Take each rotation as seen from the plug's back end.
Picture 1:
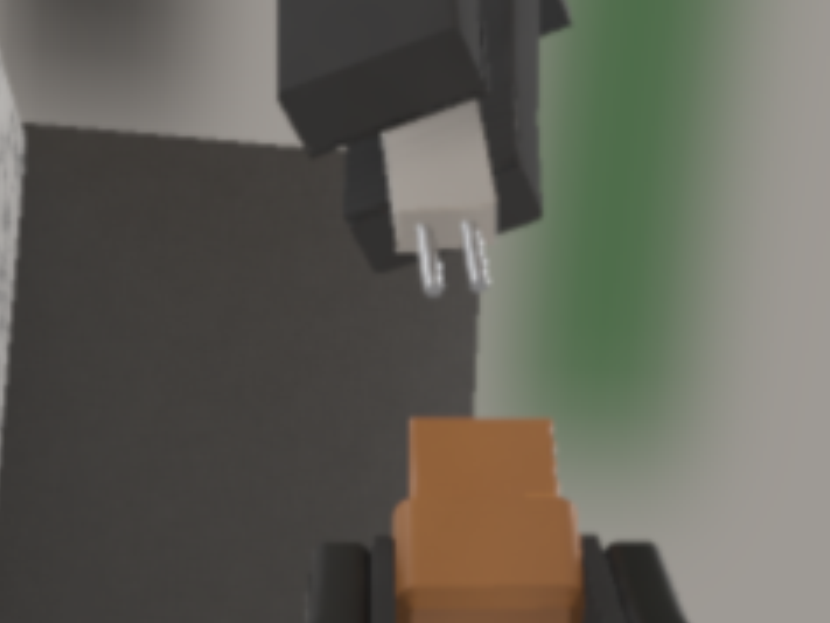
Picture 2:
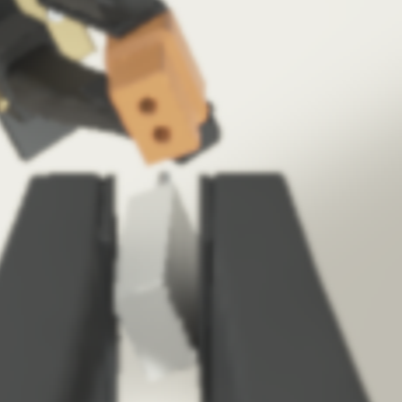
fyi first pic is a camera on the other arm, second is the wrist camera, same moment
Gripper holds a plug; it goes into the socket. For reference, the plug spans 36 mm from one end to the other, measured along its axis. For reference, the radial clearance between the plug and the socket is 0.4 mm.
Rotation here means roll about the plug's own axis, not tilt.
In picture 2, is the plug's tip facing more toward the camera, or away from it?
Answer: away
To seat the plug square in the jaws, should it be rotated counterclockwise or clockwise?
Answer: clockwise
